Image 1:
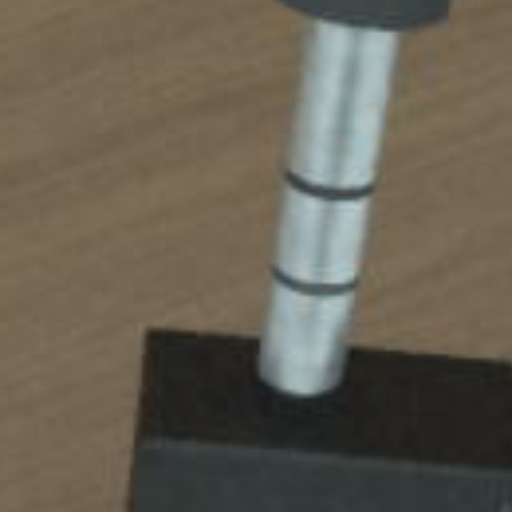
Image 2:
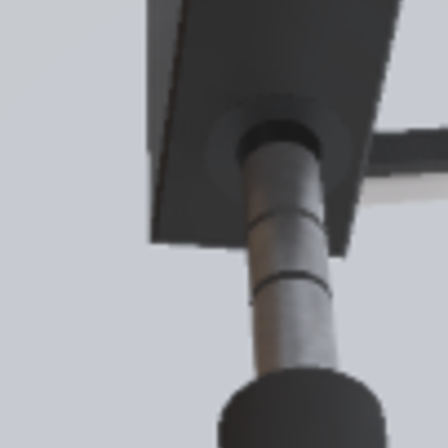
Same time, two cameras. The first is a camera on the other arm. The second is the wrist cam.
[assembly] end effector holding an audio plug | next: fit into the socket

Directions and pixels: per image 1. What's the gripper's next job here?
It's lined up and straight, so guide it straight in.
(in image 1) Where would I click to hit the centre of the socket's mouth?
[294, 400]
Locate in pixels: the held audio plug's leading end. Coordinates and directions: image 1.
[297, 381]
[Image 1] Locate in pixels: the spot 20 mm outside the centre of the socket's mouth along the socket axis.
[333, 156]
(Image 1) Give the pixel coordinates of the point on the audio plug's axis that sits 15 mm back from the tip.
[326, 200]
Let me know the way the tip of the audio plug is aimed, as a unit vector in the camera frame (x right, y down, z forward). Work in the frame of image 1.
[-0.11, 0.82, 0.55]
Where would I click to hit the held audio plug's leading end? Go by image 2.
[279, 165]
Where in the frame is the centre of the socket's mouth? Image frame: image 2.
[278, 152]
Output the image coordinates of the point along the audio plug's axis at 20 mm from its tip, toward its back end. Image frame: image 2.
[293, 332]
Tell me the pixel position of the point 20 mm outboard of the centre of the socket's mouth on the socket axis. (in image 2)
[291, 317]
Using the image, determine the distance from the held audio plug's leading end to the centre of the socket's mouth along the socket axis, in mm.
1.7
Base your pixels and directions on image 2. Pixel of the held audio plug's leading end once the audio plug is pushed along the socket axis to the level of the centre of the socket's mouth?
[278, 152]
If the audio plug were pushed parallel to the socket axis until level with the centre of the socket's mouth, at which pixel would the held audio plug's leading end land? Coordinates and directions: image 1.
[294, 400]
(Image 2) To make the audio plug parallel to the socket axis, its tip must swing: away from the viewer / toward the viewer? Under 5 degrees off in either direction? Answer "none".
none
